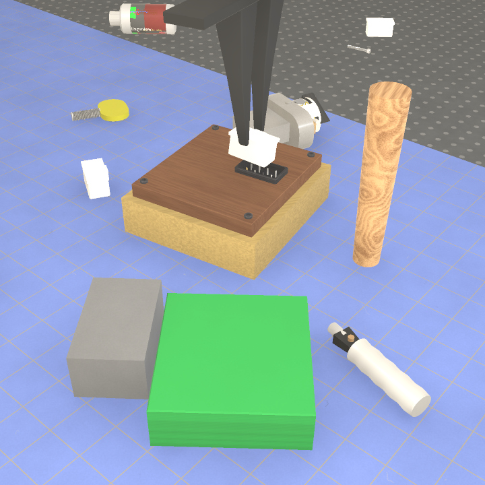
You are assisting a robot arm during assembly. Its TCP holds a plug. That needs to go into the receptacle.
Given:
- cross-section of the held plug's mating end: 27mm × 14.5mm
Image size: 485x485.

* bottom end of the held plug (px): [251, 156]
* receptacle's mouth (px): [261, 167]
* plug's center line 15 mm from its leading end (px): [254, 135]
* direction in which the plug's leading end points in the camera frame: [-0.12, 0.81, 0.57]
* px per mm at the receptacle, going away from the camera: 0.8
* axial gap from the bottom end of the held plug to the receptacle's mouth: 5.4 mm
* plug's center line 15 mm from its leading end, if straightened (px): [251, 135]
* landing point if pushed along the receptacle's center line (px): [251, 164]
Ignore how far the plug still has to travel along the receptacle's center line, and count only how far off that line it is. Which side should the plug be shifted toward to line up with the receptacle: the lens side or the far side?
the lens side
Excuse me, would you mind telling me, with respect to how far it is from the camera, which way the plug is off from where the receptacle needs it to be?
Too far from the camera
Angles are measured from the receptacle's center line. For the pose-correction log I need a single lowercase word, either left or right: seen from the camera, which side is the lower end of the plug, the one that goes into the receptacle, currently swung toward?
left
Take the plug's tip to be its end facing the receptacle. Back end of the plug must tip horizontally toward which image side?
Left
